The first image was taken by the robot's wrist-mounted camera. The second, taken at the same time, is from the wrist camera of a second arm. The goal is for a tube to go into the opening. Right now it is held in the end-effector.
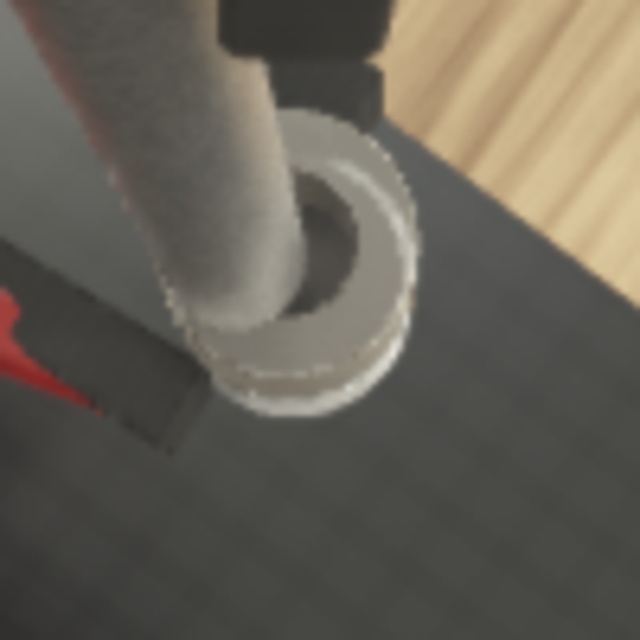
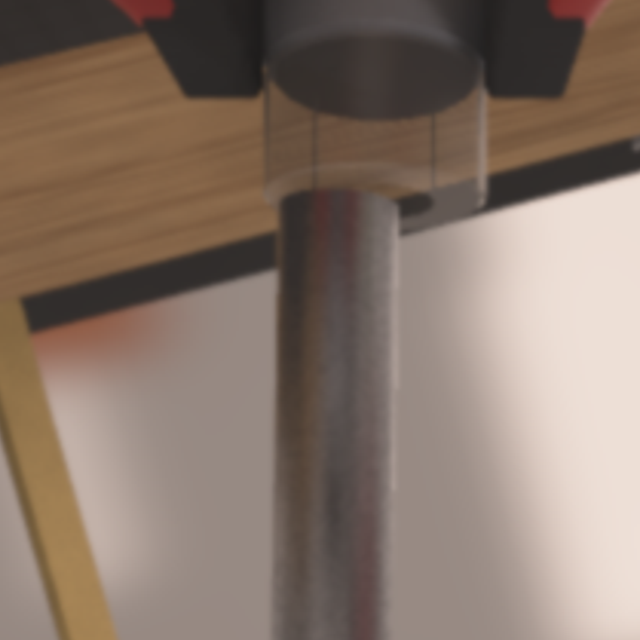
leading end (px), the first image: [235, 258]
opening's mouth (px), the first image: [285, 243]
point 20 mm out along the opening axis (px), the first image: [276, 183]
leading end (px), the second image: [338, 208]
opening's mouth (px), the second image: [374, 202]
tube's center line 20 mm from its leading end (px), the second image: [335, 404]
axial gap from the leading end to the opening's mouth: 1.4 mm
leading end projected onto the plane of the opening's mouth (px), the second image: [338, 194]
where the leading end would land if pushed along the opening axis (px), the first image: [236, 261]

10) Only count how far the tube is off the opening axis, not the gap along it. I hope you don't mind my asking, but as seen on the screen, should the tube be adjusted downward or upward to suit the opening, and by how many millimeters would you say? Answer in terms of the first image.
Upward, 1.5 mm

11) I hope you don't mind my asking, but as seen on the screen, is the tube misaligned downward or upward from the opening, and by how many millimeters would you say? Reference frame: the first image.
Downward, 1.5 mm
